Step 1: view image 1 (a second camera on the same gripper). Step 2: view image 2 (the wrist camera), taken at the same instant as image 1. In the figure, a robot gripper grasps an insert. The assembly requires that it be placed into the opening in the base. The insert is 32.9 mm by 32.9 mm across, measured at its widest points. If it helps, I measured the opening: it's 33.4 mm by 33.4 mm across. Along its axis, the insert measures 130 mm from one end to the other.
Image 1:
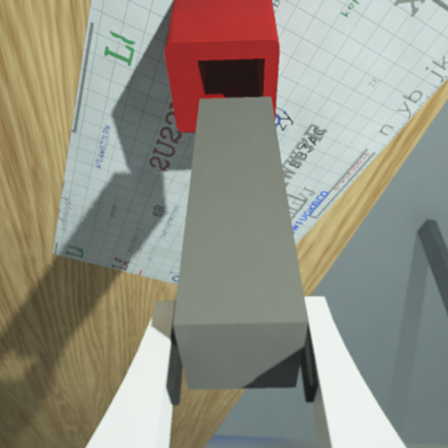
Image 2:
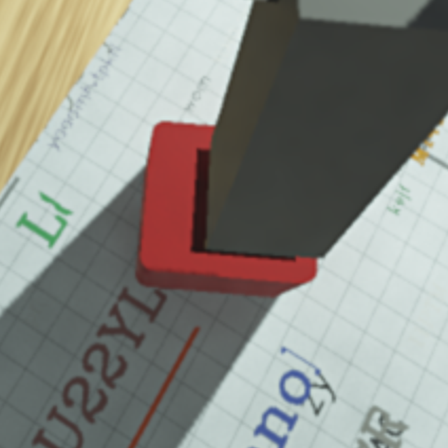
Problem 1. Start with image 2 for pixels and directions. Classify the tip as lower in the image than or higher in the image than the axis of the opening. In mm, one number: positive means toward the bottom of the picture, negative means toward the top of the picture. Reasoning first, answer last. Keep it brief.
Tip at x=265, y=197, opening at x=245, y=203
Gap along the axis ≈ 30.0 mm
Pushed straight in, it lands at x=249, y=214
Its miss has a component of 10.7 px toward the bottom of the picture
Scale that way ≈ 3.16 px/mm
Offset = 10.7 / 3.16 = 3.4 mm
Final answer: 3.4
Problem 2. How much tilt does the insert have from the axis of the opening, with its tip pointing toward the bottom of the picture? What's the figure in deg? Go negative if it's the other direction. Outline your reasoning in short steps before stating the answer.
Tip at x=265, y=197
50 mm back along its center line: x=299, y=130
If it were straight, that would be at x=300, y=157
The difference has a component of 27.9 px toward the top of the picture
At about 4.15 px/mm, that's 27.9 / 4.15 = 6.7 mm
Its back end leans asin(6.7 / 50) = 8° that way, so its tip points toward the bottom of the picture
Final answer: 8
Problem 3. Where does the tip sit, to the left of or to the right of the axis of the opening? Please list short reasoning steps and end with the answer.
Tip at x=265, y=197, opening at x=245, y=203
Gap along the axis ≈ 30.0 mm
Pushed straight in, it lands at x=249, y=214
Its miss has a component of 4.1 px right
Scale that way ≈ 3.08 px/mm
Offset = 4.1 / 3.08 = 1.3 mm
Final answer: right
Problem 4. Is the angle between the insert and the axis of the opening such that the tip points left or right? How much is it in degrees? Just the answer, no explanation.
0°
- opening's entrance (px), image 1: x=232, y=92
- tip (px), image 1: x=236, y=132
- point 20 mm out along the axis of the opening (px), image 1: x=232, y=114
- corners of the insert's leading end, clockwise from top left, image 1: x=199, y=98, x=271, y=96, x=268, y=161, x=205, y=163
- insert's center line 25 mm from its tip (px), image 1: x=236, y=158
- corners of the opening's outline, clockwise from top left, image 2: x=196, y=148, x=297, y=157, x=295, y=261, x=190, y=252
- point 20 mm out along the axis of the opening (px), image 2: x=254, y=191
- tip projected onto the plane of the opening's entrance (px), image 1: x=235, y=98
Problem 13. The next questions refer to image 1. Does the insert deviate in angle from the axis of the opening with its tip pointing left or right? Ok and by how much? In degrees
0°
